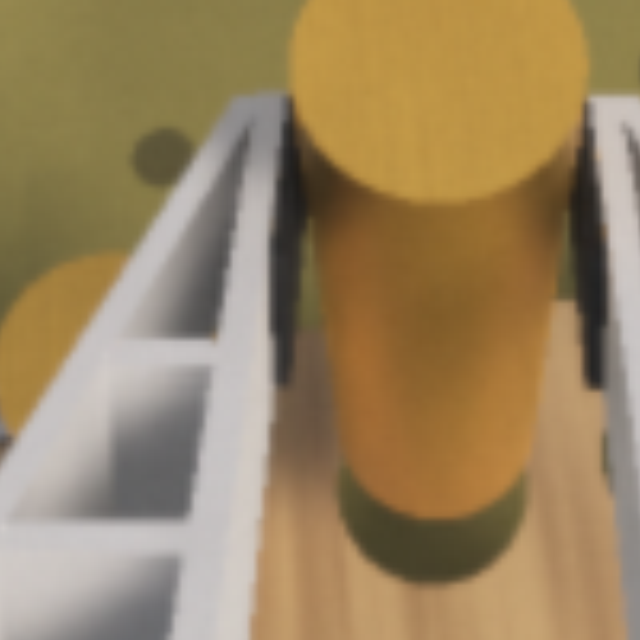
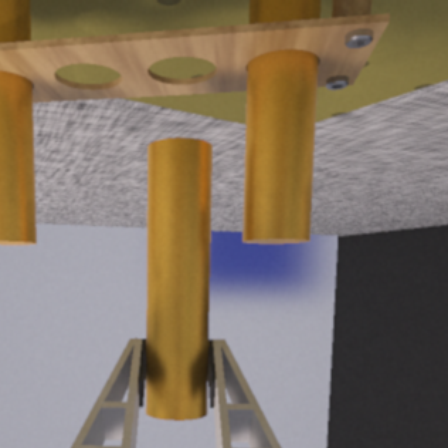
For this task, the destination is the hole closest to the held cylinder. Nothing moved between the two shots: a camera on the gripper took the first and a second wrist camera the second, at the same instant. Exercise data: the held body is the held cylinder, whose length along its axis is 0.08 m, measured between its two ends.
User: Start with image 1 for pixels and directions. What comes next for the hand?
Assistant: Move the held cylinder 0.7 mm towards the camera. Then guide it straight in.
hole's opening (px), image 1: [432, 486]
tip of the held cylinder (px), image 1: [436, 417]
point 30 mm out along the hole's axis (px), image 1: [431, 393]
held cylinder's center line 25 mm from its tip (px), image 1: [436, 334]
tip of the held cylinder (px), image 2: [180, 147]
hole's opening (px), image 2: [182, 71]
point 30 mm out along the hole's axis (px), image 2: [181, 179]
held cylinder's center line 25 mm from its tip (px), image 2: [178, 233]
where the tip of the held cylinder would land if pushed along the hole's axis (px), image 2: [180, 72]
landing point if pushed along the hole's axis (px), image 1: [436, 480]
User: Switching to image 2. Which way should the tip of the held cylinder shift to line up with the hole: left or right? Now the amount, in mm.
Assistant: 0.4 mm right
